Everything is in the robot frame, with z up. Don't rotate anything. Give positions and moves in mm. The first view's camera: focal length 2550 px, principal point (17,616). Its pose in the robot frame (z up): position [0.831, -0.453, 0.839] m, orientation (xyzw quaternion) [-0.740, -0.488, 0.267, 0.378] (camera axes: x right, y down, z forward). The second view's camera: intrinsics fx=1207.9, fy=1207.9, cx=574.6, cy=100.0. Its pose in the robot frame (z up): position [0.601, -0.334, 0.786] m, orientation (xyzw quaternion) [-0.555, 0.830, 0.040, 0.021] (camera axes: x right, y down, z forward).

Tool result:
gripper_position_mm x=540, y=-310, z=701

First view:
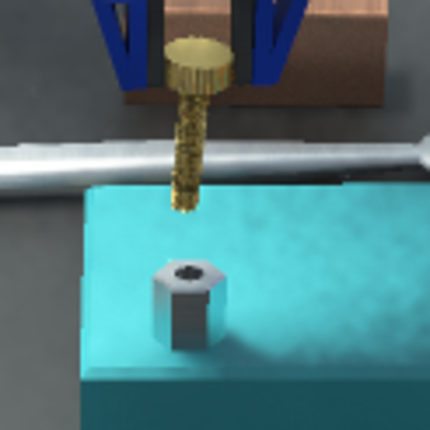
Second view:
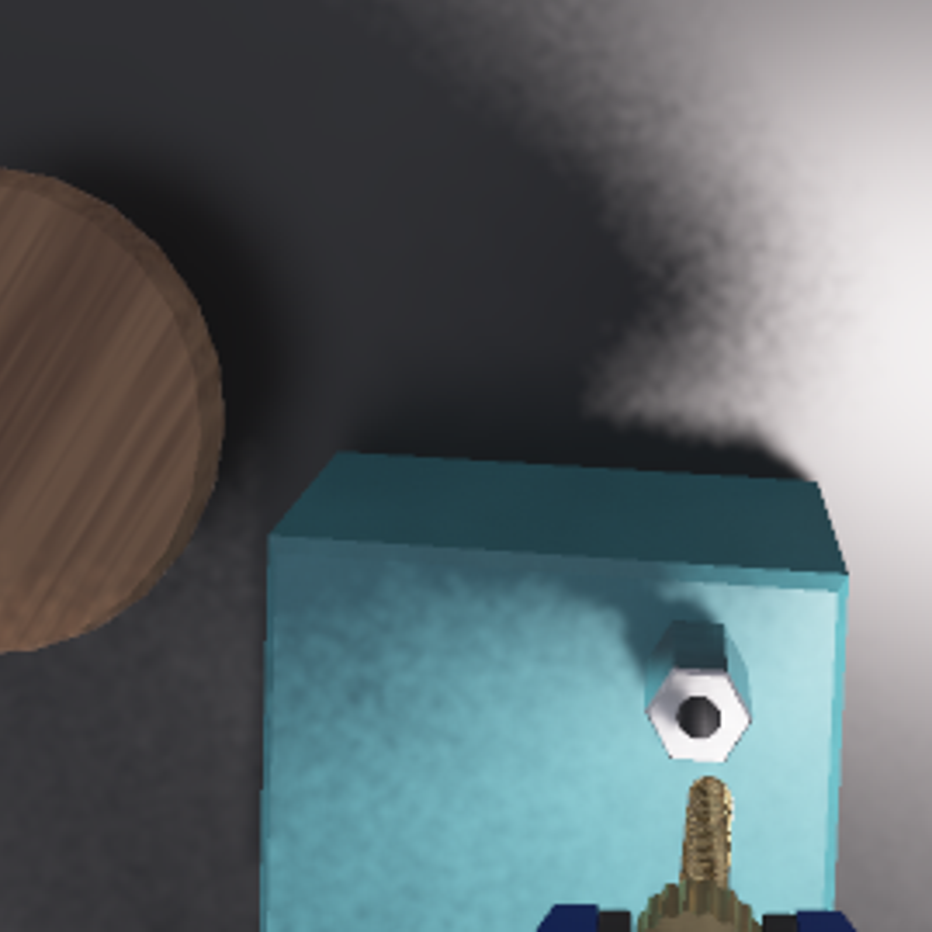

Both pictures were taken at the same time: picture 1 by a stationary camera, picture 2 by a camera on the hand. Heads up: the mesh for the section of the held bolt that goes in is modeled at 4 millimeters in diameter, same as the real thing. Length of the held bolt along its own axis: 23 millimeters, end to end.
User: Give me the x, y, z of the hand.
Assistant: x=540, y=-310, z=701
